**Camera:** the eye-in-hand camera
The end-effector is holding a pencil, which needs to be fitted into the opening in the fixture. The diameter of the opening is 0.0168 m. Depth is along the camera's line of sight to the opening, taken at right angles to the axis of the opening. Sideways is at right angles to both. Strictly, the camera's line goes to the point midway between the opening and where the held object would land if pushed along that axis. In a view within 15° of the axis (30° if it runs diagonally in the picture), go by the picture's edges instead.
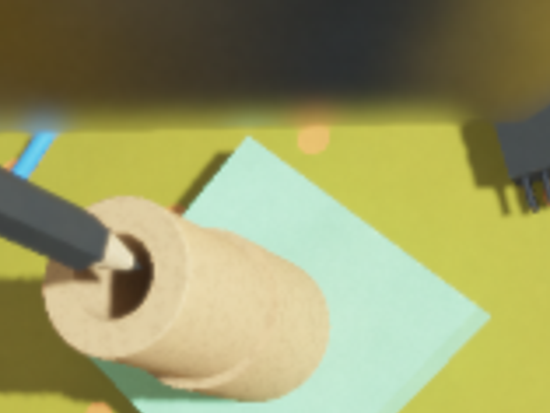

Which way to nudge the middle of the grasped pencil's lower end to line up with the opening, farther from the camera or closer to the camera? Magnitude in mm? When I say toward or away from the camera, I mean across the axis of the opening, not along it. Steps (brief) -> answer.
Leading end at (138, 267), opening at (112, 276)
Gap along the axis ≈ 1.0 mm
Pushed straight in, it lands at (141, 268)
Its miss has a component of 23.5 px closer to the camera
Scale that way ≈ 4.78 px/mm
Offset = 23.5 / 4.78 = 4.9 mm
Answer: farther, 4.9 mm

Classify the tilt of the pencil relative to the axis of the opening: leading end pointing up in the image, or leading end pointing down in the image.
down

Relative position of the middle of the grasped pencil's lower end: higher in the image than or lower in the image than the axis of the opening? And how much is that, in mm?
higher, 3.2 mm

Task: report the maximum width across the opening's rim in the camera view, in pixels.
91 px

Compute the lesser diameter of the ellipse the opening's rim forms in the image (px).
78 px

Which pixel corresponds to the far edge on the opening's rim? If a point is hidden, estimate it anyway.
(76, 262)

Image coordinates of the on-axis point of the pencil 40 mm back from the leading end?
(8, 205)

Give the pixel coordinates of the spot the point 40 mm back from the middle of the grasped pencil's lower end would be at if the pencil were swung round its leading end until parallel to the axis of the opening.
(15, 218)

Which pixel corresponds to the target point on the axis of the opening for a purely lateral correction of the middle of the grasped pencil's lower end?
(110, 275)
